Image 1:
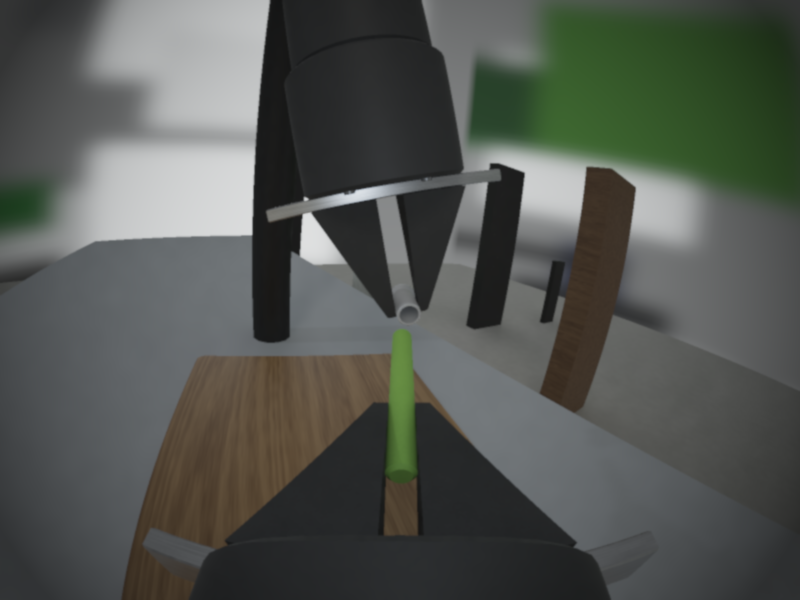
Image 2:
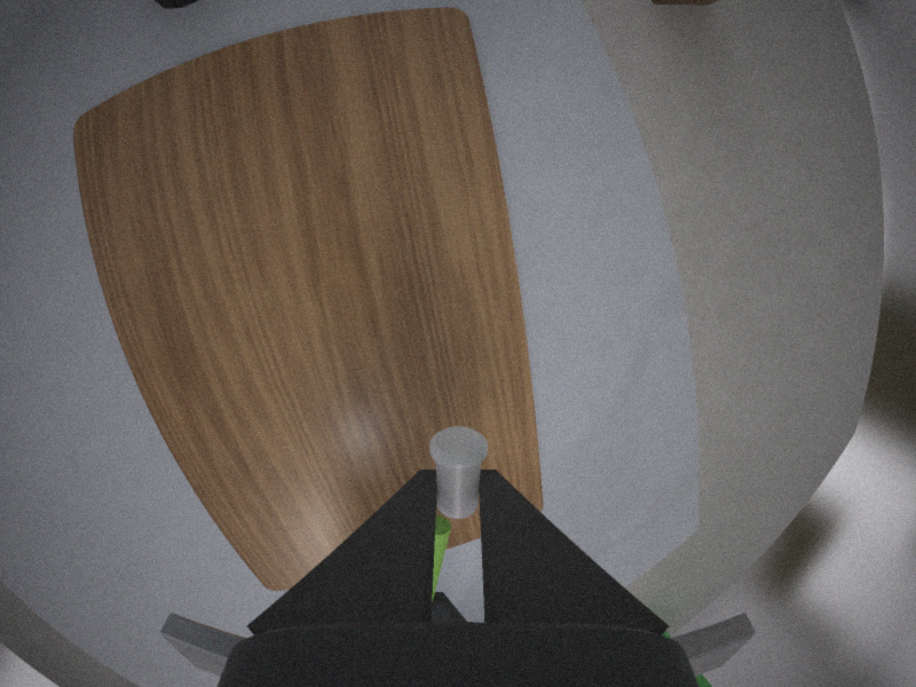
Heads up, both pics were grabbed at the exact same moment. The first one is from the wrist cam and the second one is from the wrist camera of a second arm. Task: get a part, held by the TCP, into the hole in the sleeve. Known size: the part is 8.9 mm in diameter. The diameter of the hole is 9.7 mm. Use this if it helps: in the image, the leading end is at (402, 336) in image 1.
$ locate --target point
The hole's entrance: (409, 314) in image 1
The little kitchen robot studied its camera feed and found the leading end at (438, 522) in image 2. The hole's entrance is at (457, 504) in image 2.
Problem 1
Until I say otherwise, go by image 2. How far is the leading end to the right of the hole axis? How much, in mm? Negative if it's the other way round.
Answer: -6.1
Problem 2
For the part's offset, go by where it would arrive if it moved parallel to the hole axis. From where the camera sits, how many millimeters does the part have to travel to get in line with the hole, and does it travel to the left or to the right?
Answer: 6.1 mm, to the right
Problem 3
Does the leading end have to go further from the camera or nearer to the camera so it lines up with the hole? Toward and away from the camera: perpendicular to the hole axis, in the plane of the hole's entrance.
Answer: Nearer
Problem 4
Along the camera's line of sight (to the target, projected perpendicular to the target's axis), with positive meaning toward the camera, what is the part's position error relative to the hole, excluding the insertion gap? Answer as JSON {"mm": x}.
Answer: {"mm": -3.4}
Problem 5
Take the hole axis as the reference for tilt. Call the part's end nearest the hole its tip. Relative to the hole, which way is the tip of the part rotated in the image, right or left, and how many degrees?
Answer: Right, 9 degrees
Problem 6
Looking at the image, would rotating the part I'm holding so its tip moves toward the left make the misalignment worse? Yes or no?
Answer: No
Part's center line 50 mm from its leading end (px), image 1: (401, 405)
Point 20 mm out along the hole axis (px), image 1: (416, 334)
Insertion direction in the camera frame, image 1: [-0.15, -0.39, 0.91]
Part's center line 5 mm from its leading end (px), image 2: (436, 531)
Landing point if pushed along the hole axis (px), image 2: (437, 496)
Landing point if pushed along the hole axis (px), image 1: (398, 323)
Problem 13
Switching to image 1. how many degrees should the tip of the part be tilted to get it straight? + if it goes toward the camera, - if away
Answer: +4°
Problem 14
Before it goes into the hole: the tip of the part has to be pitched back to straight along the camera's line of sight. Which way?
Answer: Toward the lens
